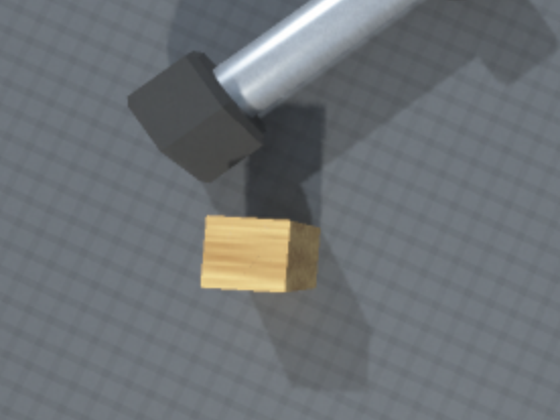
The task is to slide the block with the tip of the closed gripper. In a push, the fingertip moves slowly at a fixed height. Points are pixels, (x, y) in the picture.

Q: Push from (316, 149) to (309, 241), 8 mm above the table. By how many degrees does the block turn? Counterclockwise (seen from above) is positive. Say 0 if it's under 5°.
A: -63

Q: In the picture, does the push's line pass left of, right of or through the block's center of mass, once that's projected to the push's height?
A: Right of it

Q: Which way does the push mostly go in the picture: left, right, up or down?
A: down
